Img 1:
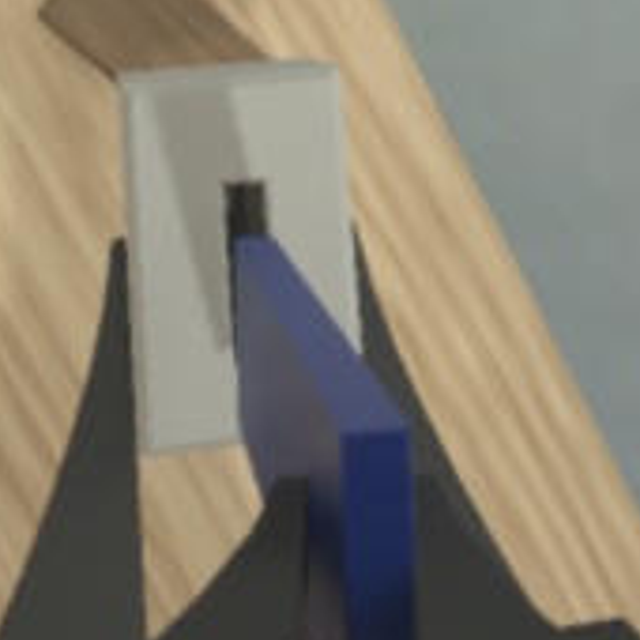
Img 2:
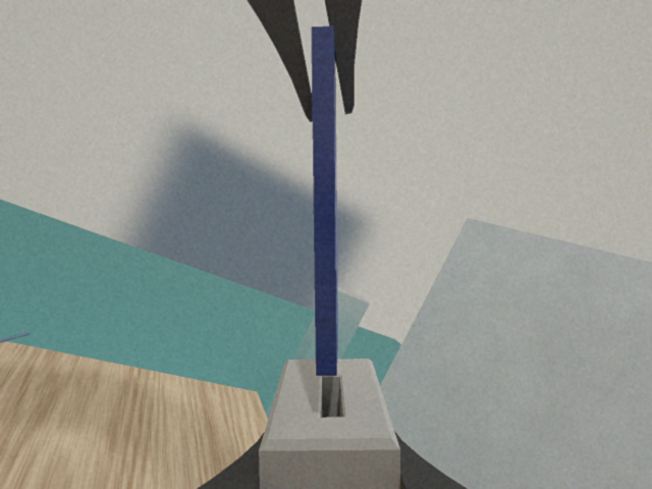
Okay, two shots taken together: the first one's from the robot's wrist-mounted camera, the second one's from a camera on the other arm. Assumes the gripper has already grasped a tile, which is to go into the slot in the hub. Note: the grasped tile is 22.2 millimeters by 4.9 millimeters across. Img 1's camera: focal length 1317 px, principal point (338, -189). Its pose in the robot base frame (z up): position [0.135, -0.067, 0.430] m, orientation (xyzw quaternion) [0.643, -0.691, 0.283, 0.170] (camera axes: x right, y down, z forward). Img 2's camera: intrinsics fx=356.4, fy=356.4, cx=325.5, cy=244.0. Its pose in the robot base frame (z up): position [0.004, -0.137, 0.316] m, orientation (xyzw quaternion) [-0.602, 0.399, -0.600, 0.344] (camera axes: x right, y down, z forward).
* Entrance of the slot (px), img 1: (249, 271)
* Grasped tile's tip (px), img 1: (255, 329)
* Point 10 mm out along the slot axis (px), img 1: (257, 287)
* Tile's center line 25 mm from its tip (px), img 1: (281, 386)
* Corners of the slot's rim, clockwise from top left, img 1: (222, 185), (264, 181), (276, 359), (233, 364)
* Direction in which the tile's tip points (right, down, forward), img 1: [-0.17, 0.15, 0.97]
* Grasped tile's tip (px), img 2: (328, 357)
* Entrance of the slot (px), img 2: (331, 393)
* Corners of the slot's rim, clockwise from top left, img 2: (321, 375), (340, 375), (343, 415), (320, 416)
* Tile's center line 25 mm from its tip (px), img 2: (327, 262)
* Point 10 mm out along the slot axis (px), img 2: (330, 357)
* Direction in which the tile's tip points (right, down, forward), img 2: [0.01, 1.00, 0.07]
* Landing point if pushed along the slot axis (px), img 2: (328, 401)
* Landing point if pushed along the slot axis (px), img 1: (246, 308)
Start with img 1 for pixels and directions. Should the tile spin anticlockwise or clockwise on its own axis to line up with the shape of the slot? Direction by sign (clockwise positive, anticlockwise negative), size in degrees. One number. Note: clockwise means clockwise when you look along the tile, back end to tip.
-3
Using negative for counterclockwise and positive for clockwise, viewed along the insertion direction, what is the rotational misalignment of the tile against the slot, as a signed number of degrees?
+3°
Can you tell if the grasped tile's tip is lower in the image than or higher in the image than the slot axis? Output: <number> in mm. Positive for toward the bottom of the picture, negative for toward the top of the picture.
5
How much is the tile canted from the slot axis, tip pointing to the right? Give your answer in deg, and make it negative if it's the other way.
0
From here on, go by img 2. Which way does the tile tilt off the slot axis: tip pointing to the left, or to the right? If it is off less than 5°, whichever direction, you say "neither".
neither
